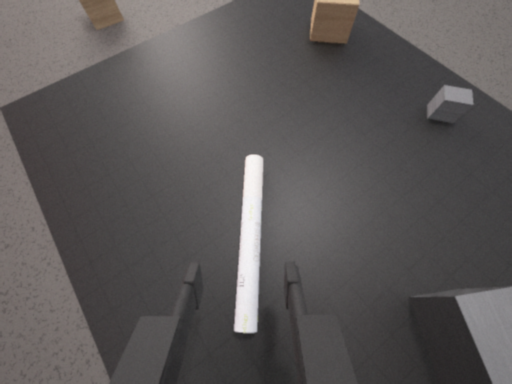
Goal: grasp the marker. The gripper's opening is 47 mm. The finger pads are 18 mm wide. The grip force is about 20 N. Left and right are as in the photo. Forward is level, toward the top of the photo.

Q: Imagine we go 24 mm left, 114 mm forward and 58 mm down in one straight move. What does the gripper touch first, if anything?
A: The marker
